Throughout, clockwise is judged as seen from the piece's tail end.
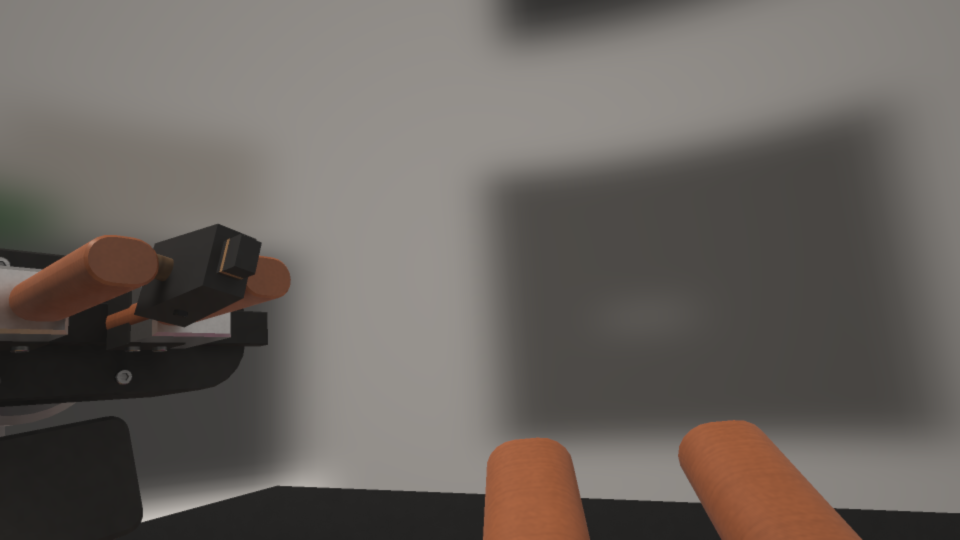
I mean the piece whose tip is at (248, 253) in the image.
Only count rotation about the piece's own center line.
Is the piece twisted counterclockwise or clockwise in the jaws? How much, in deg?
13° counterclockwise

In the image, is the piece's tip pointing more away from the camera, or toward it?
Toward

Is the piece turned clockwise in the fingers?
No
